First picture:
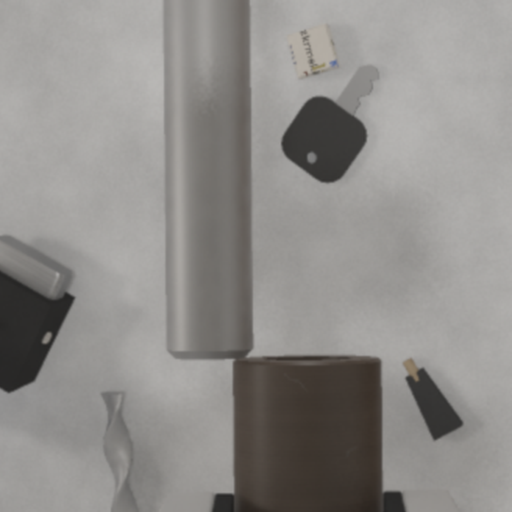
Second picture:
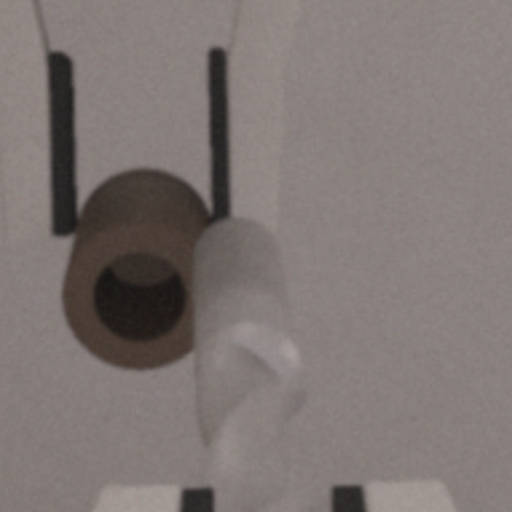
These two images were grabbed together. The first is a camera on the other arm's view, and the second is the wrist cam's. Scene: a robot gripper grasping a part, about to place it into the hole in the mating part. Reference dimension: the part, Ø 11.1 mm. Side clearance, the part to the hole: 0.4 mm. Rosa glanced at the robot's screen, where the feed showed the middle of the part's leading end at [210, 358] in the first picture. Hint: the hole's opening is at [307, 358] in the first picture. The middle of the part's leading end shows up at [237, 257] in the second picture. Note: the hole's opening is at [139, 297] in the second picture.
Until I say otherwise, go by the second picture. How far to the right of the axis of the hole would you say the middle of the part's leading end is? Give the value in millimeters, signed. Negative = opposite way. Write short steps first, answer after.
Leading end at [237, 257], hole at [139, 297]
Gap along the axis ≈ 0.4 mm
Pushed straight in, it lands at [236, 257]
Its miss has a component of 97.3 px right
Scale that way ≈ 7.91 px/mm
Offset = 97.3 / 7.91 = 12.3 mm
Final answer: 12.3
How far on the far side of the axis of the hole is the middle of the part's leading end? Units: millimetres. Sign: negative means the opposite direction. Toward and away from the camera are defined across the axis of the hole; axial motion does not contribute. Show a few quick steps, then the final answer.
The second picture: leading end at [237, 257], hole at [139, 297]
The first picture: leading end at [210, 358], hole at [307, 358]
Let g be the gap along the axis, d the offset away from the second picture's camera, and s the offset to the right in the second picture
s ≈ 12.3 mm
In the second picture it looks -6.0 mm out along the axis: 0.27 g + 0.96 d - 0.09 s = -6.0
In the first picture it looks 0.1 mm out along the axis: 1.0 g + 0.05 d = 0.1
Solving: g = 0.4 mm, d = -5.2 mm
Final answer: -5.2
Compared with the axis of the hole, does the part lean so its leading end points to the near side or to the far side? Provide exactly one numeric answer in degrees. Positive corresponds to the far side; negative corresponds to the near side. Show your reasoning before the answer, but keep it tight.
Leading end at [237, 257]
50 mm back along its center line: [249, 382]
If it were straight, that would be at [249, 382]
The difference has a component of 0.0 px to the far side
At about 9.45 px/mm, that's 0.0 / 9.45 = 0.0 mm
Its tail end leans asin(0.0 / 50) = 0° that way
Final answer: 0
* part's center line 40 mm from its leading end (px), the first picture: [207, 45]
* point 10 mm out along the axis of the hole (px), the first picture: [306, 282]
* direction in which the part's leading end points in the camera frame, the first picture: [0.01, 1.00, 0.00]
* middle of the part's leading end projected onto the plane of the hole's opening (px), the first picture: [210, 361]
